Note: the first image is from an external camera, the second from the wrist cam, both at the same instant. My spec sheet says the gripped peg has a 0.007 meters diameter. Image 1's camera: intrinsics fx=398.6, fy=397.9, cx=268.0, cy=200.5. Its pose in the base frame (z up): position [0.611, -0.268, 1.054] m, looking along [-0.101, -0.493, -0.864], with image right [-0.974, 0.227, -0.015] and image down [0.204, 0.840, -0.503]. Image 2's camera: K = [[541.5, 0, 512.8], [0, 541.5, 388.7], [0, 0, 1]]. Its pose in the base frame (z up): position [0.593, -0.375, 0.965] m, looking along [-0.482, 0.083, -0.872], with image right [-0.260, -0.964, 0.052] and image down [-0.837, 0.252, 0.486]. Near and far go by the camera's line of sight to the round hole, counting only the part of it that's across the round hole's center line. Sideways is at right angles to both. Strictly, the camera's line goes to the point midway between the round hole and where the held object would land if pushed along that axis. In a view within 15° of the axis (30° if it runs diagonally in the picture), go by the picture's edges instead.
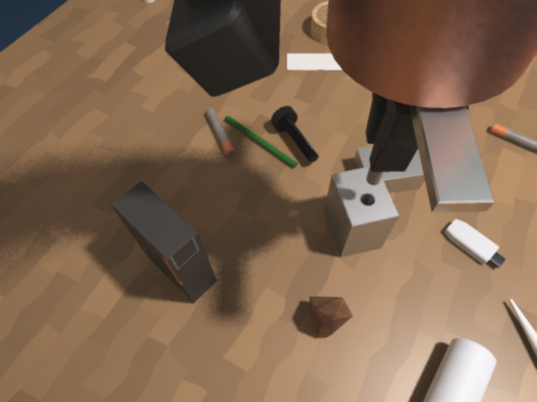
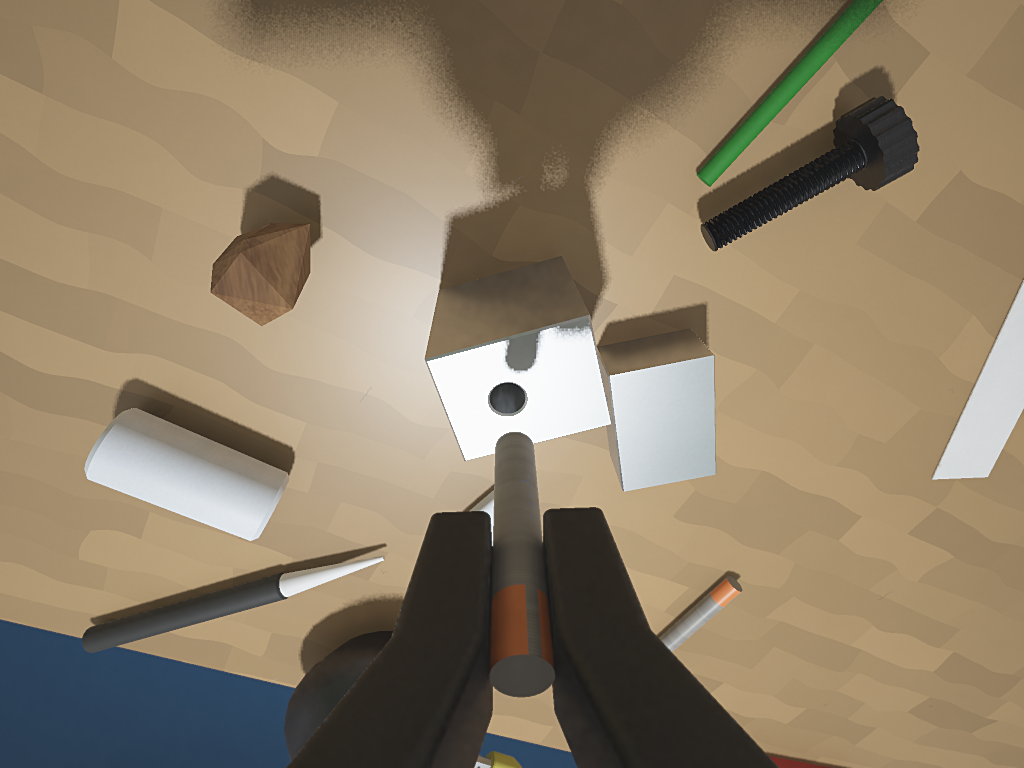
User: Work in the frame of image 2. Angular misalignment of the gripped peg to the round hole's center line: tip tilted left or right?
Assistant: right
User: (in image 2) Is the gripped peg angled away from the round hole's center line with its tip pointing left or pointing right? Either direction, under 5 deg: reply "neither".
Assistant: neither
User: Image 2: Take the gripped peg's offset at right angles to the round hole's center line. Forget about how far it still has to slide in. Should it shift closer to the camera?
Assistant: No
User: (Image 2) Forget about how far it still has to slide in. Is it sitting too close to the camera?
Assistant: Yes
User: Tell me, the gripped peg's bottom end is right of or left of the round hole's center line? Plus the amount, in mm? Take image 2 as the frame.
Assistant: 1 mm right
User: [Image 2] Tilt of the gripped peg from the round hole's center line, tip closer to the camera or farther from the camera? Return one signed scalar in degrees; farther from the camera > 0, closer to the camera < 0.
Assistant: 3
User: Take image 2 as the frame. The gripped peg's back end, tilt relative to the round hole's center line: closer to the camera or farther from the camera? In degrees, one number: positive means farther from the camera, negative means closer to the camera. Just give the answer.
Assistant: -3
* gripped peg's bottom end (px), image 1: [373, 179]
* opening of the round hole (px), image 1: [367, 199]
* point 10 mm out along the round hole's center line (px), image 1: [371, 189]
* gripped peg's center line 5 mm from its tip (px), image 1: [375, 174]
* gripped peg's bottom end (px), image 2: [514, 448]
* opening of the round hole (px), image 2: [507, 399]
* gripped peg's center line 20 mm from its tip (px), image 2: [517, 522]
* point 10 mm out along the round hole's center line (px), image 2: [509, 425]
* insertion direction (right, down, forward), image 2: [-0.05, -0.49, 0.87]
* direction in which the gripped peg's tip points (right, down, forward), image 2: [-0.02, -0.45, 0.89]
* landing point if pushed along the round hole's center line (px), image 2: [509, 395]
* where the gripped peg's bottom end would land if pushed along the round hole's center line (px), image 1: [365, 198]
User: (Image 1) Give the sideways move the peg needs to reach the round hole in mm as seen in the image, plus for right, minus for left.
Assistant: +1 mm
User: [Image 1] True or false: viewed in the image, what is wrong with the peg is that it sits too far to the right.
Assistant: False
